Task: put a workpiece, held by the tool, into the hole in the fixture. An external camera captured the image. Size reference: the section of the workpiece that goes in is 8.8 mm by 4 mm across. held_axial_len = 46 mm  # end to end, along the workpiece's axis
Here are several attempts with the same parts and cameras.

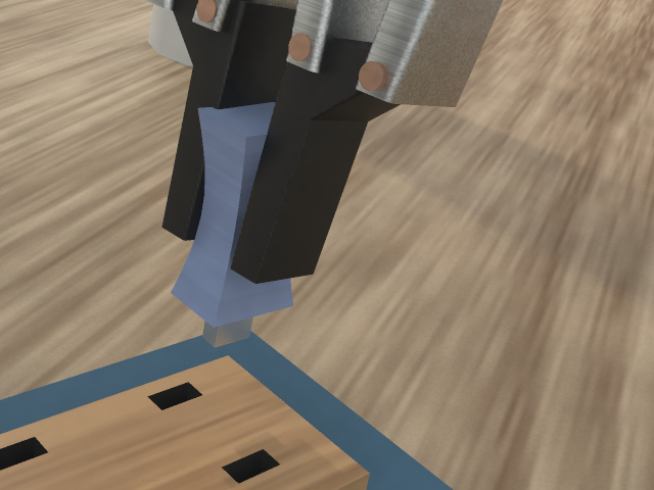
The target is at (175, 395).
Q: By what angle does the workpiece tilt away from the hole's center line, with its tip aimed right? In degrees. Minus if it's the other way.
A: -2
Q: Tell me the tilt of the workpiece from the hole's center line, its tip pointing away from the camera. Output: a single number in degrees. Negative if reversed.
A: -2
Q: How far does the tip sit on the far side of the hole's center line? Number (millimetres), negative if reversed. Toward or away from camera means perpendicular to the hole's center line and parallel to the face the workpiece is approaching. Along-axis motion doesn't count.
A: 1.3
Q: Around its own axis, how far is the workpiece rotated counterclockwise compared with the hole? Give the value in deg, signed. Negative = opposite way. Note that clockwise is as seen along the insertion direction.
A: 0

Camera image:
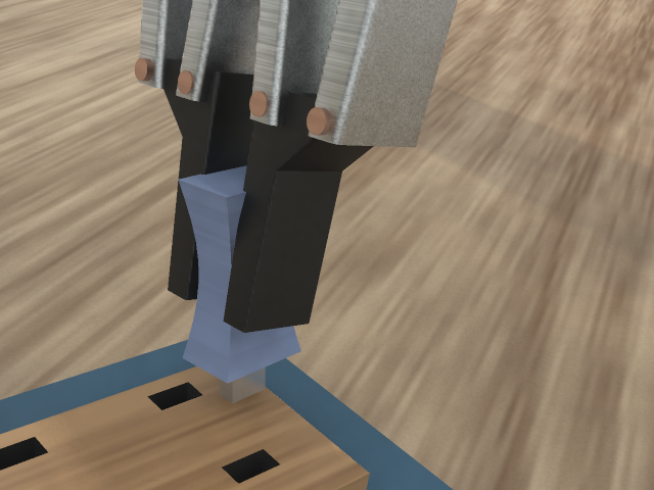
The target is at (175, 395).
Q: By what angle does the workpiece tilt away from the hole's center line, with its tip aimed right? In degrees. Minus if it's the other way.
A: 7
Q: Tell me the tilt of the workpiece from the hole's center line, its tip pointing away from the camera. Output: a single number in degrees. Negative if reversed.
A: -6
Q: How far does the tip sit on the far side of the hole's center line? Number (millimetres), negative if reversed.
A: 2.7
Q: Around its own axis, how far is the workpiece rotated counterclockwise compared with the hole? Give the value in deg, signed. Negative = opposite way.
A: 3

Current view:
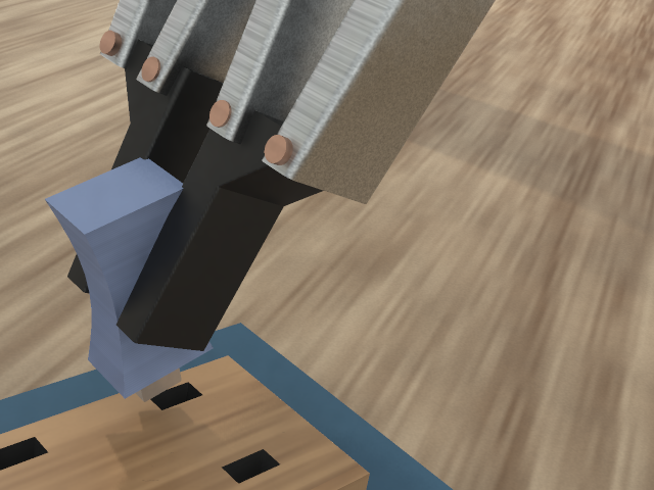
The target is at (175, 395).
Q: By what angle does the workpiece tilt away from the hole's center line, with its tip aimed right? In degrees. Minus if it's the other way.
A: 12
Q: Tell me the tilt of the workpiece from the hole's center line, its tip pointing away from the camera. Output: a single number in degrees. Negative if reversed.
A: 9
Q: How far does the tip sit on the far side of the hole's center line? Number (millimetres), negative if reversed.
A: -2.5
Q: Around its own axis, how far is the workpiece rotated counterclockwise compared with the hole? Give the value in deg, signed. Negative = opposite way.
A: -2
